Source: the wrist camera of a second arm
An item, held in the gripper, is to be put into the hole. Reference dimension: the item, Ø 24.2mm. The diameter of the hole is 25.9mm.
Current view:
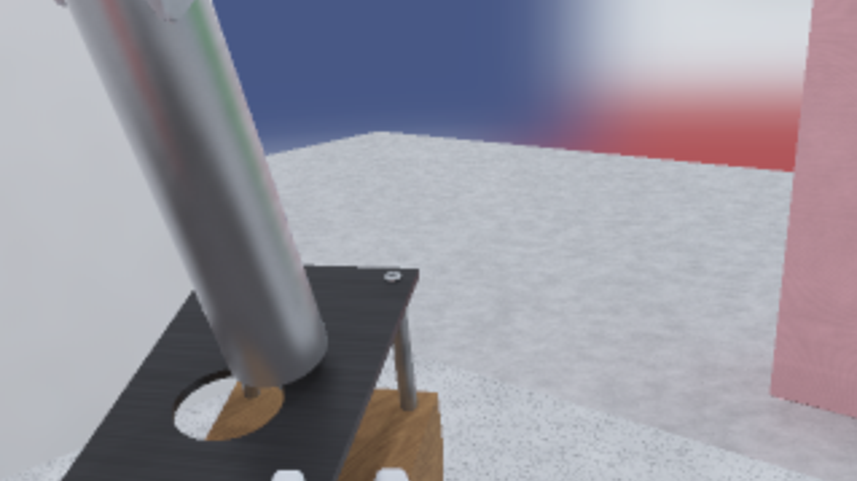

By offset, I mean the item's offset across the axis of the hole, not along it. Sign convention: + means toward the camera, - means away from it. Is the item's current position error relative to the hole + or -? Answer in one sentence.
The error is -.
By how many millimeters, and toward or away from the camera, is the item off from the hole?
10.3 mm away from the camera.
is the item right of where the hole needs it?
yes
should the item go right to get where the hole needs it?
no
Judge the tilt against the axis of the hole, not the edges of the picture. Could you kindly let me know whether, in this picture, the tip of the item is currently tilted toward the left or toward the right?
The tip is tilted toward the right.
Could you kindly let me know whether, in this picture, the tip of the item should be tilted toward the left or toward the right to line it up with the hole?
The tip should be tilted toward the left.
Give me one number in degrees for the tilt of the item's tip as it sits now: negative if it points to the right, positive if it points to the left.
-7.3°
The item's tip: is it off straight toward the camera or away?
Away, by 4.6°.
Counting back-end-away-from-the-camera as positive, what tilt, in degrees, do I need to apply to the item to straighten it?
4.6 degrees
